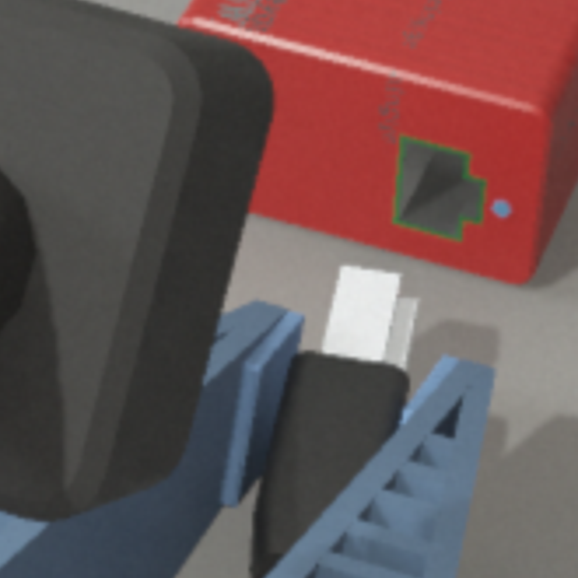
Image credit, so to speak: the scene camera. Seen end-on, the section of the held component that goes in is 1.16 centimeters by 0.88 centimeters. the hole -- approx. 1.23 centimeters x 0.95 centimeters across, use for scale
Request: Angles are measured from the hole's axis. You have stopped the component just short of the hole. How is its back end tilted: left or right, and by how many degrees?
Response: Right, 10°
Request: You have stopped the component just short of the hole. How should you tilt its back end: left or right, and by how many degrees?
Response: Left, 10°
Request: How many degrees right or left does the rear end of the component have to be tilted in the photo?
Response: 10° left.
